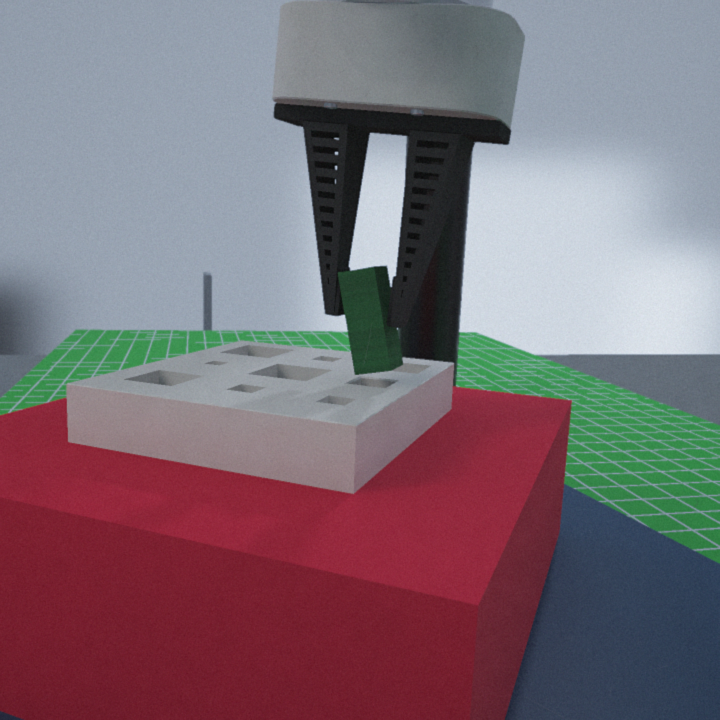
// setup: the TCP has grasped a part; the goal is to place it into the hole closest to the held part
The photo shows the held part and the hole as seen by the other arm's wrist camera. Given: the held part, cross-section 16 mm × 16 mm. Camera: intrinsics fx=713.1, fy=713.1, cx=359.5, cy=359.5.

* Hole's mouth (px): (372, 381)
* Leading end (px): (379, 370)
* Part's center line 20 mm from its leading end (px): (371, 322)
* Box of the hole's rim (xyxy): [346, 376, 397, 387]
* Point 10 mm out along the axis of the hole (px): (373, 358)
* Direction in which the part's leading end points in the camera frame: [0.16, 0.98, 0.09]
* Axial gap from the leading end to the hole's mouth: 5.9 mm
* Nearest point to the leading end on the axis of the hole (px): (373, 368)
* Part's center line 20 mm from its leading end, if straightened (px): (381, 322)
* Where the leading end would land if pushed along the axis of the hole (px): (378, 383)

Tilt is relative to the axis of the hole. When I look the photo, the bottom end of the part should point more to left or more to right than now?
left

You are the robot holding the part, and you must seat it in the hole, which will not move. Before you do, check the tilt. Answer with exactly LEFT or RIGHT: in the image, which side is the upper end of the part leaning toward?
LEFT

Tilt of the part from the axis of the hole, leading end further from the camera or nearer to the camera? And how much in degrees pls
Nearer, 5 deg

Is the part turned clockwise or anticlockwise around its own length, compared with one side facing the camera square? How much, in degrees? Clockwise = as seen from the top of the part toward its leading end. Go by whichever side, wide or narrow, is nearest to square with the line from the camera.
Clockwise, 21 deg

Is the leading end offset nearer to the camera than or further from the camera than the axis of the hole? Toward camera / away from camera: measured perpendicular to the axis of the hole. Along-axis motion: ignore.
Nearer
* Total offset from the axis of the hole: 4.4 mm
